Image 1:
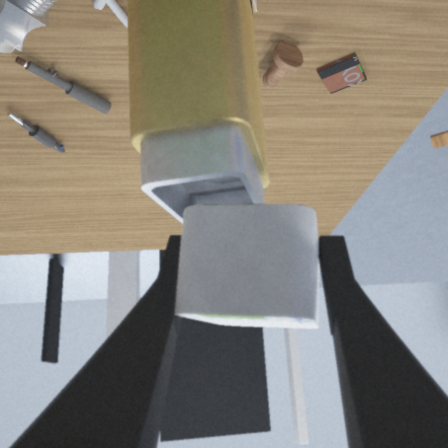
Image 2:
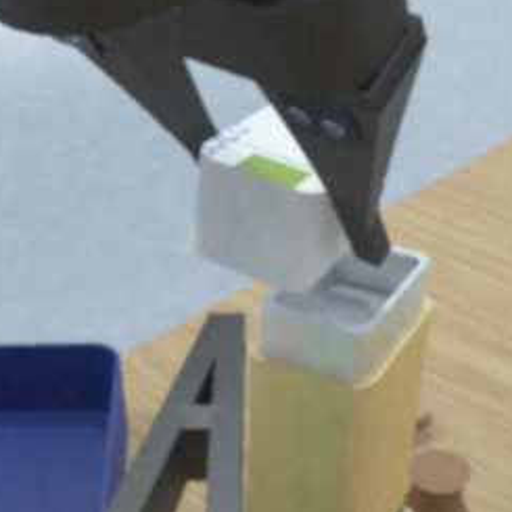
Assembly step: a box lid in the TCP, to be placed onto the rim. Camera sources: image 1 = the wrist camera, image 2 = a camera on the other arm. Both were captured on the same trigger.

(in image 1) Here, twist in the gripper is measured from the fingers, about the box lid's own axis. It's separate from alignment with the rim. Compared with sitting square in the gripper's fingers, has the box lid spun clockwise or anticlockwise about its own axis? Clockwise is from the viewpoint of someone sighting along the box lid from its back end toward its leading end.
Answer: anticlockwise

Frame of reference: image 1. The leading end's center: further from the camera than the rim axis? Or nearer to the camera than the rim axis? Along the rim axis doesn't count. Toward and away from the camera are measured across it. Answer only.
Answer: nearer

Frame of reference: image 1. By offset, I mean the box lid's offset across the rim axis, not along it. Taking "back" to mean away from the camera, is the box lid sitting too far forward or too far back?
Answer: too far forward

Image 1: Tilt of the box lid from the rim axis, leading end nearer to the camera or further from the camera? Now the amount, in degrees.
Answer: 0°

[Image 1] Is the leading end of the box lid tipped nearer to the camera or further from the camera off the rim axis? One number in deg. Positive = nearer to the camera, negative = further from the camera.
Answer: 0

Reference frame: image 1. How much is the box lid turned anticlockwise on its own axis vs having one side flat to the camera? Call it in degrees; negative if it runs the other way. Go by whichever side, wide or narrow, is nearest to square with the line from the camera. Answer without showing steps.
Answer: 10

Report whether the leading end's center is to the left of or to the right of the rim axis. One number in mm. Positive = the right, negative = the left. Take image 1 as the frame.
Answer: 16

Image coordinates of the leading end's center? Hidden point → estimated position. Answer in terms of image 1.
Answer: (261, 233)

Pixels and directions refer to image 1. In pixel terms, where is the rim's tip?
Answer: (212, 206)

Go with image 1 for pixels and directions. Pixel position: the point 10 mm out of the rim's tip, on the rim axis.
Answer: (214, 232)

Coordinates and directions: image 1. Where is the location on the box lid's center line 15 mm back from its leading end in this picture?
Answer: (259, 277)

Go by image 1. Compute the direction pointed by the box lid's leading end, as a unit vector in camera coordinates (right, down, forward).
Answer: [0.04, -0.97, 0.22]

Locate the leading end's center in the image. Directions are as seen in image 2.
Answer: (288, 230)

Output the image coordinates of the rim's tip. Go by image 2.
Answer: (350, 279)

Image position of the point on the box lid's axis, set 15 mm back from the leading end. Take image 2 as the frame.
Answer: (296, 185)

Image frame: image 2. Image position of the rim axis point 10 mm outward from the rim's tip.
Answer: (352, 249)

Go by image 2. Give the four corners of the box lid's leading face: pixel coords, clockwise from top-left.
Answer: (179, 248), (278, 176), (383, 214), (301, 298)

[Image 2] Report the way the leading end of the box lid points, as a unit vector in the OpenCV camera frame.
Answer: [-0.16, 0.88, 0.46]

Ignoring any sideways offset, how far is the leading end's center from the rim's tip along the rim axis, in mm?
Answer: 14 mm

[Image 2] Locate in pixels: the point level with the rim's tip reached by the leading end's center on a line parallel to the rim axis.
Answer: (286, 274)

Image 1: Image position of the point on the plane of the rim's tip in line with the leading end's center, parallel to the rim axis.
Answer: (257, 193)

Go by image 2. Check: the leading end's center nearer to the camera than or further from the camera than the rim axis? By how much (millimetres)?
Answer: 0 mm

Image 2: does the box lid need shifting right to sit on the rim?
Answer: yes

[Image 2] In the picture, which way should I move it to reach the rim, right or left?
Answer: right
